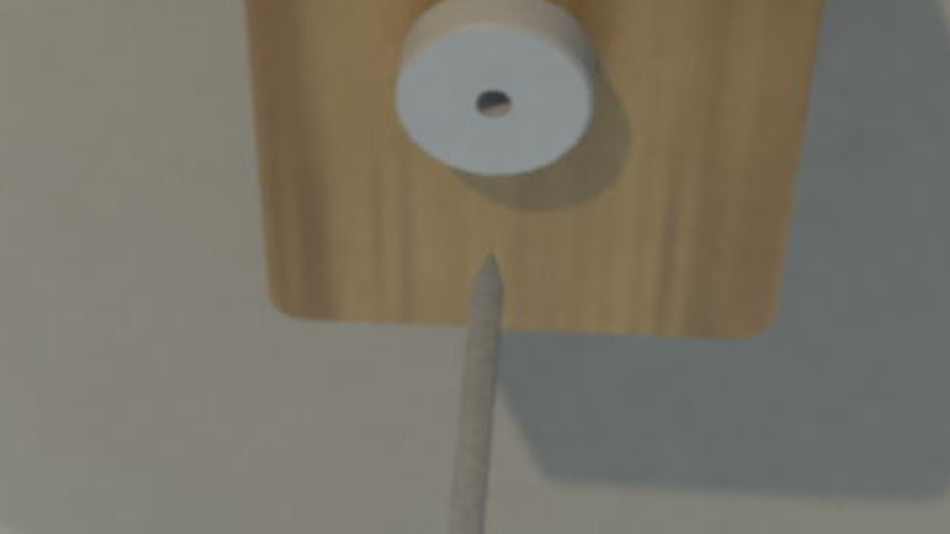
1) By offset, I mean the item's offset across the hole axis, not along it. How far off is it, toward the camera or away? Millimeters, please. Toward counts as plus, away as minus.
+3.1 mm
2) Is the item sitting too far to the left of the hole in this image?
No
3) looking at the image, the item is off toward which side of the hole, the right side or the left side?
the right side
